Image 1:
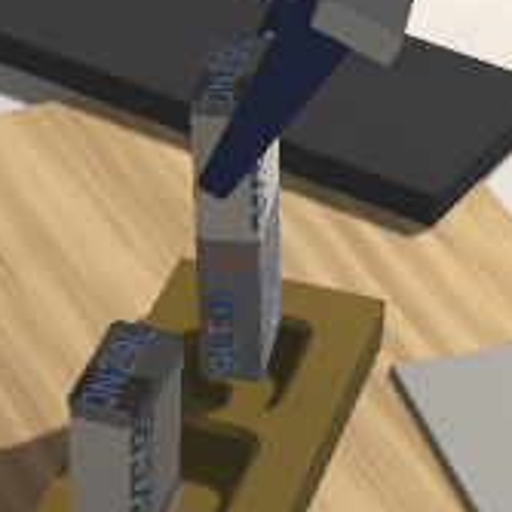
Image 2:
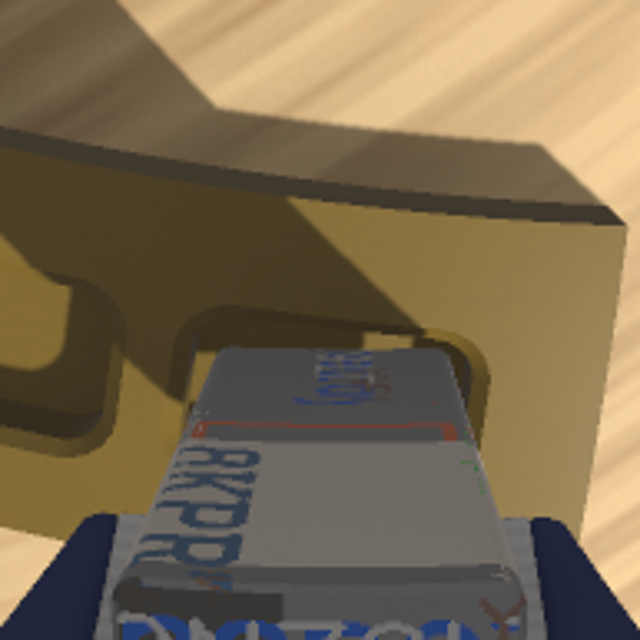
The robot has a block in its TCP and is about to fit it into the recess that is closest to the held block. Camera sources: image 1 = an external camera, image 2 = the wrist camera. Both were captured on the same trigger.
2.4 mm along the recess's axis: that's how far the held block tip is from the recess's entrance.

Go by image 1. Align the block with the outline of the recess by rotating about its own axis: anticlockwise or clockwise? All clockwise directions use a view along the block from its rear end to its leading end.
Clockwise

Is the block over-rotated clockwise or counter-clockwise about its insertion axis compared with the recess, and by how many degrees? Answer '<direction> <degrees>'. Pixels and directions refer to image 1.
counter-clockwise 7

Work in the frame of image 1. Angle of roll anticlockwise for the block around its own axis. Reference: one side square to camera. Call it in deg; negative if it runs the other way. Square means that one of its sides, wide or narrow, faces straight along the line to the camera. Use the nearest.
-11

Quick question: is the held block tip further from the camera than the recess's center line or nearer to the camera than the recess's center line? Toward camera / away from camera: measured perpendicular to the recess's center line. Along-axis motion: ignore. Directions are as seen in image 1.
Further

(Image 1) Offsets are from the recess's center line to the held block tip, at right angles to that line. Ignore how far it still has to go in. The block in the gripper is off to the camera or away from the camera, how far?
Away from the camera, 1.0 mm.

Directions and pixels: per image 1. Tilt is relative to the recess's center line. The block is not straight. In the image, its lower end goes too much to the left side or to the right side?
right
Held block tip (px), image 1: (241, 345)
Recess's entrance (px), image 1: (247, 357)
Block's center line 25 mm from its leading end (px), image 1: (238, 251)
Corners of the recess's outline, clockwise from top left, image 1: (226, 307), (311, 325), (270, 410), (182, 390)
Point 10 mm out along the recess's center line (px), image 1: (249, 320)
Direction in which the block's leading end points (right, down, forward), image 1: [0.03, 0.72, 0.70]
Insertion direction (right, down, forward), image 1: [-0.02, 0.71, 0.70]
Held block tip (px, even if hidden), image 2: (332, 404)
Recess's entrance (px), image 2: (325, 411)
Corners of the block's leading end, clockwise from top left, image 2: (219, 349), (445, 350), (445, 454), (219, 452)
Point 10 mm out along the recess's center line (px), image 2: (323, 440)
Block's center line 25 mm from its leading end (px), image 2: (328, 473)
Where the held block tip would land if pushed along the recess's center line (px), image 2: (332, 398)
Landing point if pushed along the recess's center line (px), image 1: (240, 354)

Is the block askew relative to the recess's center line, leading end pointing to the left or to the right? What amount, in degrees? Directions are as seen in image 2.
0°
